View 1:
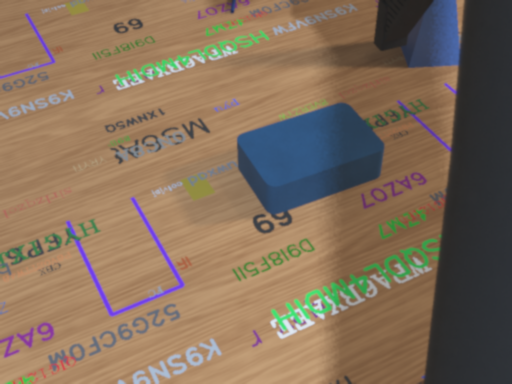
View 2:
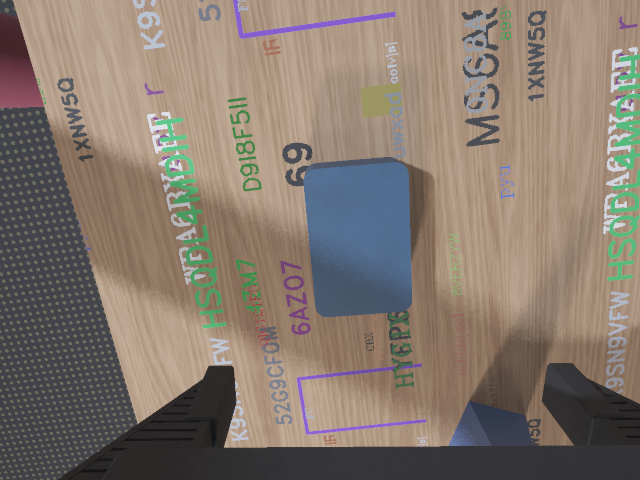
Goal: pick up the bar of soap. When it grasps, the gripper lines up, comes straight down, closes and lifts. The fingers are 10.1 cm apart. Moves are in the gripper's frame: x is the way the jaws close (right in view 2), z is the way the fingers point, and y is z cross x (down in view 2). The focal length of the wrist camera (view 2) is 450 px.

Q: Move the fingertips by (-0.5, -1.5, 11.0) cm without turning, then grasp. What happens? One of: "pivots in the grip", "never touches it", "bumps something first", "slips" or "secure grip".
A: secure grip
